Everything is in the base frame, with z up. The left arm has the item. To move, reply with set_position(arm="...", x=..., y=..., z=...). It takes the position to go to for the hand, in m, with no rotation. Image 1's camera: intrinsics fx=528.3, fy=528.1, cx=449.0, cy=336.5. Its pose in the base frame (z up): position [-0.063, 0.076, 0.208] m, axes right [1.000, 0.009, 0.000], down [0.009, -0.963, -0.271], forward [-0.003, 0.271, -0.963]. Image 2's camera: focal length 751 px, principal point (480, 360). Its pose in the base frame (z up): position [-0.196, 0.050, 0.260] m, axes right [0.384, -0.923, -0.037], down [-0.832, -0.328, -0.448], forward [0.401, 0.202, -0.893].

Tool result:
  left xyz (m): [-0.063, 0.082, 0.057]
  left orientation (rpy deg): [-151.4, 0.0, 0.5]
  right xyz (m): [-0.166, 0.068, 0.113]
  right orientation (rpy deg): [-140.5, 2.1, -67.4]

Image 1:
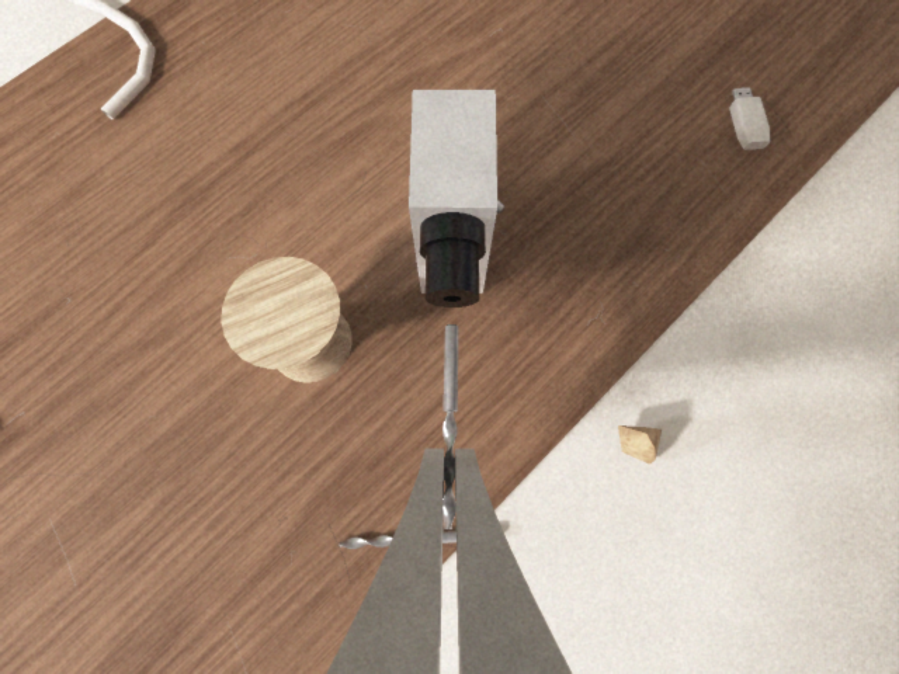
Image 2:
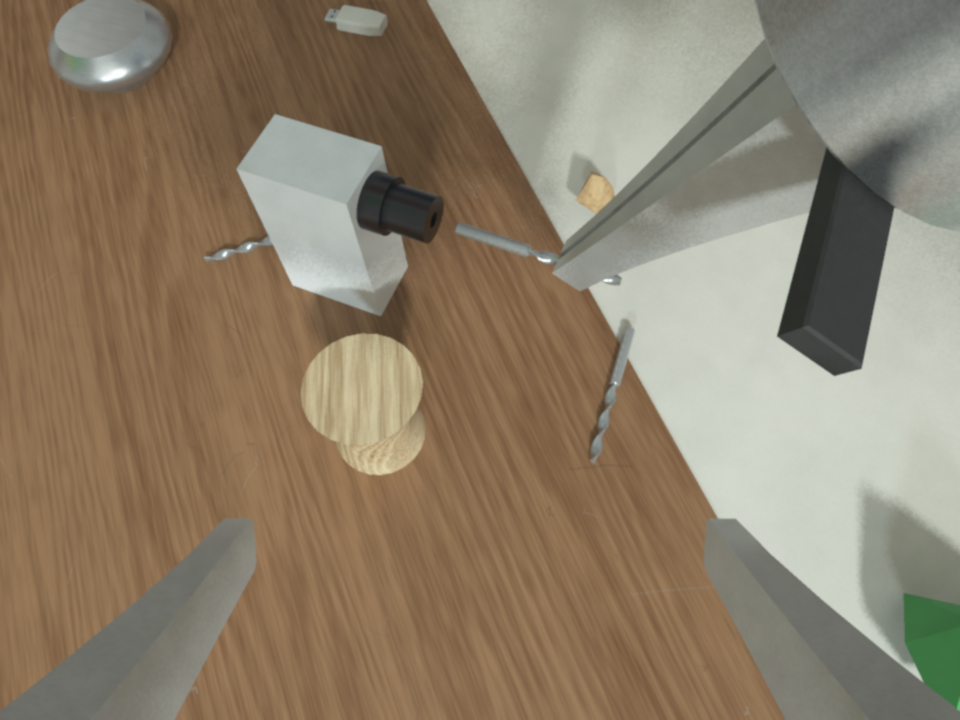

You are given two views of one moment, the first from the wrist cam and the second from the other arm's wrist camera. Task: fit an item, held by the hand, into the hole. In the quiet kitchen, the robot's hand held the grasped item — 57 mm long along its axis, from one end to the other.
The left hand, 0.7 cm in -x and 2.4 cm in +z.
set_position(arm="left", x=-0.070, y=0.082, z=0.081)
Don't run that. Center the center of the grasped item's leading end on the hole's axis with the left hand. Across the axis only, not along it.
set_position(arm="left", x=-0.063, y=0.082, z=0.057)
